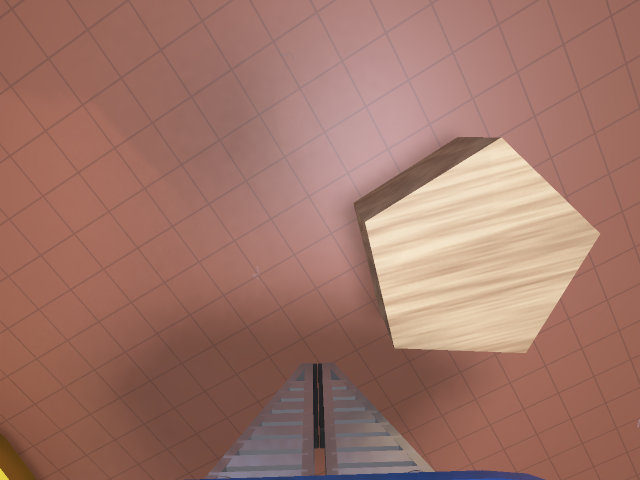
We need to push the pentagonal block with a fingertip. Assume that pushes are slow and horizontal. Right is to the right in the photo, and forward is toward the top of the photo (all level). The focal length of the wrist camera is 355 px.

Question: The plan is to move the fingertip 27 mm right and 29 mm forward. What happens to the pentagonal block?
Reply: It slides along with almost no turn.
